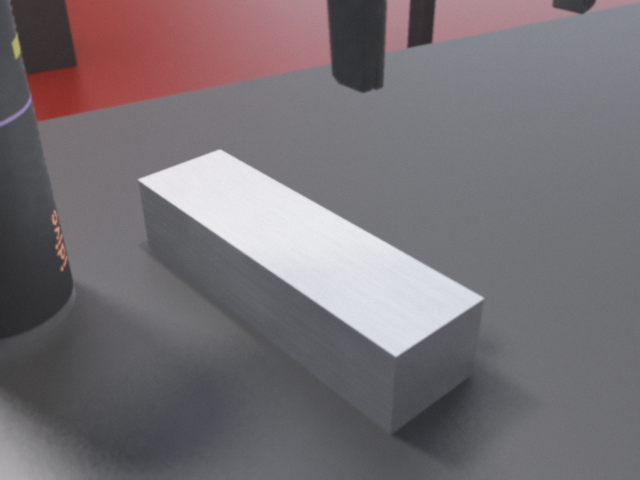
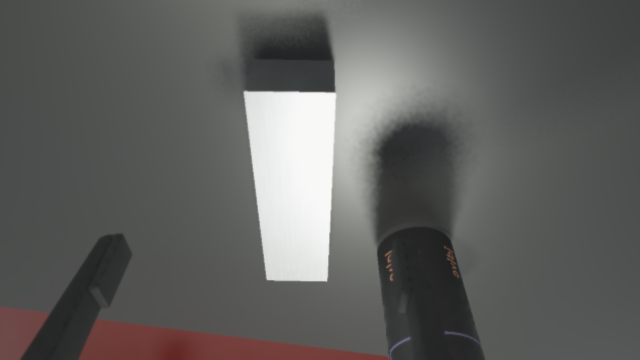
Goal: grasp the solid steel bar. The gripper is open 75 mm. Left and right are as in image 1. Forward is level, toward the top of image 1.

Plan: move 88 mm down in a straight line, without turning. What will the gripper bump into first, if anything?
Nothing
